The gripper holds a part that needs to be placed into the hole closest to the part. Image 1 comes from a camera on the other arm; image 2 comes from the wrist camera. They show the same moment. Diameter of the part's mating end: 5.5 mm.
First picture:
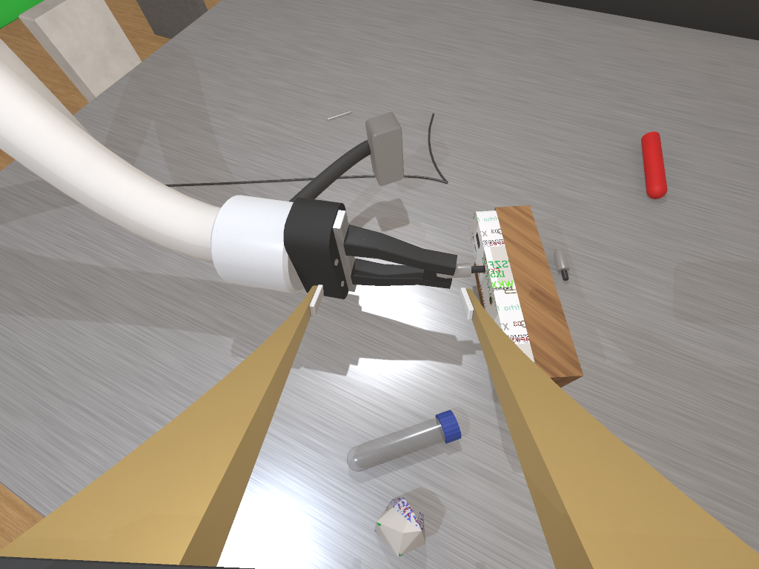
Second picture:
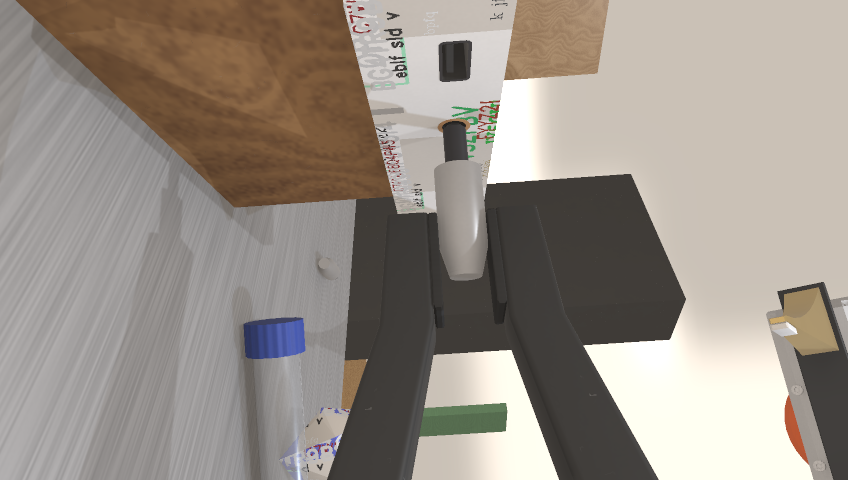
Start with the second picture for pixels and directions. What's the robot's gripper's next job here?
It's lined up and straight, so slide it straight in.

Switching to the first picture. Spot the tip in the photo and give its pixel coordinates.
[483, 269]

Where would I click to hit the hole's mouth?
[484, 269]

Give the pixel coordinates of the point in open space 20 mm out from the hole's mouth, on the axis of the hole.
[458, 270]

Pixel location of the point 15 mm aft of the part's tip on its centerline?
[464, 270]

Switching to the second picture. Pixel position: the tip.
[453, 127]

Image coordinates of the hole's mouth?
[453, 126]

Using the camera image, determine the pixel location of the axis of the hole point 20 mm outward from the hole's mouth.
[460, 205]

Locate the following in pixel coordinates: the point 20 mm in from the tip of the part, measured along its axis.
[460, 206]

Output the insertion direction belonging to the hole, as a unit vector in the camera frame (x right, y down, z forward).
[-0.06, -0.96, 0.28]

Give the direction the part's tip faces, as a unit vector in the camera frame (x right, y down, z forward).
[-0.06, -0.96, 0.28]

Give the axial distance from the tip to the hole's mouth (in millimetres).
0.1

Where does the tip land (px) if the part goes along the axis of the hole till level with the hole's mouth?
[453, 126]

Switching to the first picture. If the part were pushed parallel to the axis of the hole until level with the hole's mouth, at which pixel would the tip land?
[484, 269]
